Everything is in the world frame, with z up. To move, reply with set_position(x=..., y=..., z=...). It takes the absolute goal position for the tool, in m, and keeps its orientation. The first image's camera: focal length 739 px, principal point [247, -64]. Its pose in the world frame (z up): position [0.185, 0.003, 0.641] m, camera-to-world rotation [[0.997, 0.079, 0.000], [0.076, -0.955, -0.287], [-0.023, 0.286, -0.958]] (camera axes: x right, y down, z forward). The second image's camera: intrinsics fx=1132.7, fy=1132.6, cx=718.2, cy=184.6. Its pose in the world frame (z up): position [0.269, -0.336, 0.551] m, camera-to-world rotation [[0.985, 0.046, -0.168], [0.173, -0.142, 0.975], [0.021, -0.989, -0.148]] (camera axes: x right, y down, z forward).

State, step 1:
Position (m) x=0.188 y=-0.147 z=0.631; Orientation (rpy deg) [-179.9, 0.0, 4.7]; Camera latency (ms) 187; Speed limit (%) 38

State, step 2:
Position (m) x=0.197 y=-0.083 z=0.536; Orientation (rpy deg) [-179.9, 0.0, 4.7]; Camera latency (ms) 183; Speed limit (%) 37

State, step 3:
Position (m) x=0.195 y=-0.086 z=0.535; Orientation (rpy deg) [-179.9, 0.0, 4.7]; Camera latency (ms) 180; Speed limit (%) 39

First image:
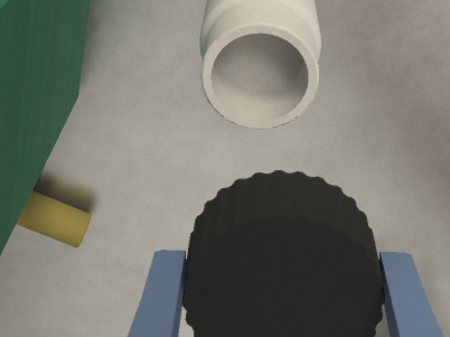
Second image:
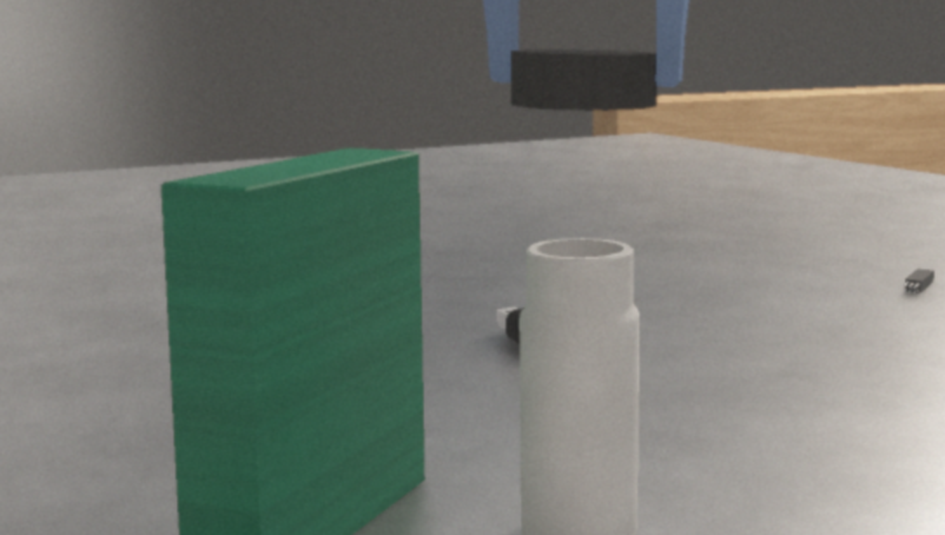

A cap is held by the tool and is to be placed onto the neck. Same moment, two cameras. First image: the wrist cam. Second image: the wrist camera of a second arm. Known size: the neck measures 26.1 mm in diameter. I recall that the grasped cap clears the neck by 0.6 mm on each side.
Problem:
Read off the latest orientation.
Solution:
[-179.9, 0.0, 4.7]
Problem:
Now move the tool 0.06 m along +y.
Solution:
set_position(x=0.195, y=-0.026, z=0.535)
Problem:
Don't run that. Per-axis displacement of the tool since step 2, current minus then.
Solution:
x=-0.002 y=-0.003 z=-0.001
